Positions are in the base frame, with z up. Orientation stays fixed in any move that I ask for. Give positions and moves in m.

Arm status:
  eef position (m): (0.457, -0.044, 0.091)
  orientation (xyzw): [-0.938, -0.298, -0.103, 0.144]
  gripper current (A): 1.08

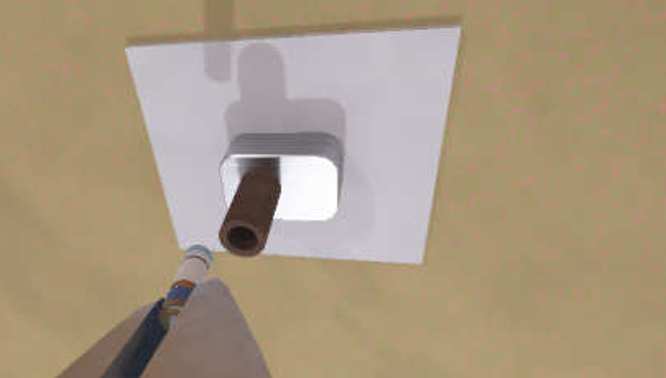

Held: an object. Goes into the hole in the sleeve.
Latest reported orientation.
[-0.938, -0.298, -0.103, 0.144]
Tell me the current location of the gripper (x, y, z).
(0.457, -0.044, 0.091)
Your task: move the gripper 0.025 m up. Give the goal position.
(0.457, -0.044, 0.116)
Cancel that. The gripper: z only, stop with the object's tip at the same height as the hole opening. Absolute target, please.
(0.457, -0.044, 0.086)
